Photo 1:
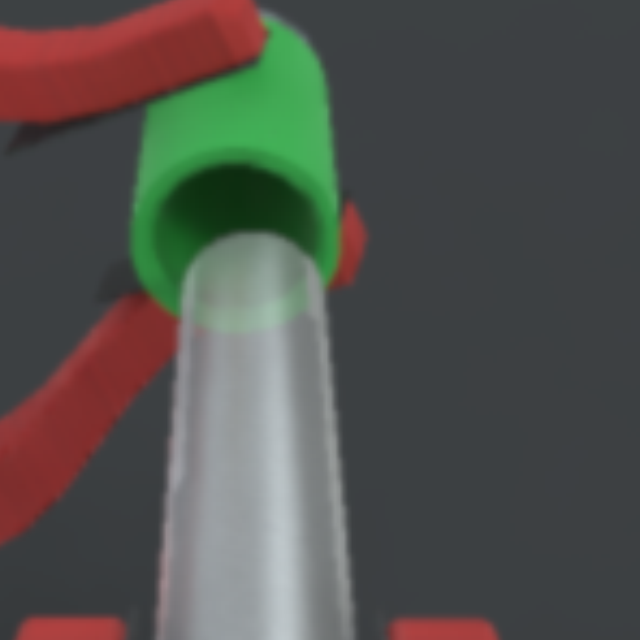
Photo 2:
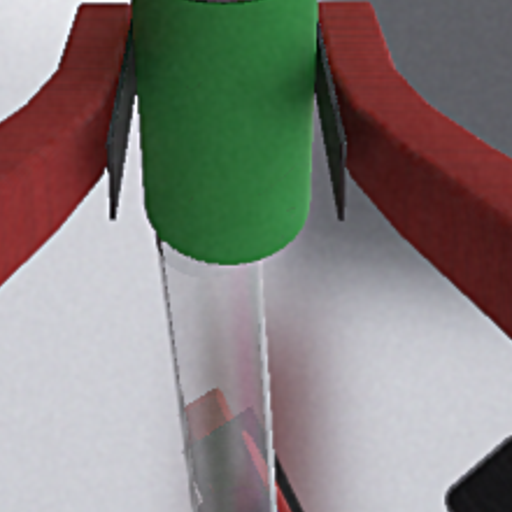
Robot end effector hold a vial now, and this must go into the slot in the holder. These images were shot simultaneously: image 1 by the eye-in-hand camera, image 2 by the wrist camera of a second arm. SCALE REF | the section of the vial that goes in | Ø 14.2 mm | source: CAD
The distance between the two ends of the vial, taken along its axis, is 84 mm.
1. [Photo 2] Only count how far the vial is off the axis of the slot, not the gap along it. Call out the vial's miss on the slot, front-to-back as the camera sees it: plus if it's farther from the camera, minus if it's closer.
+1 mm
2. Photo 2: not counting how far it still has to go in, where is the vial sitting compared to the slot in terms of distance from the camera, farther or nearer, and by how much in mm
farther, 1 mm
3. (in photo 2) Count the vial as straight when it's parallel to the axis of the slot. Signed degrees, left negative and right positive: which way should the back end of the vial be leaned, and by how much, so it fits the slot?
-3°
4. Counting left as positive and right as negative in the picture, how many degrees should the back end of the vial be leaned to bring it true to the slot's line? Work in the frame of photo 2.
3°
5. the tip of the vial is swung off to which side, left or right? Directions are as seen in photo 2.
left
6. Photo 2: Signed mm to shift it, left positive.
-3 mm
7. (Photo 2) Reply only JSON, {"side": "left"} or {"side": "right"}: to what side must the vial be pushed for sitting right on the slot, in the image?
{"side": "right"}
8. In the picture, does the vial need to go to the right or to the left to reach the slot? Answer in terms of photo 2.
It needs to go to the right.
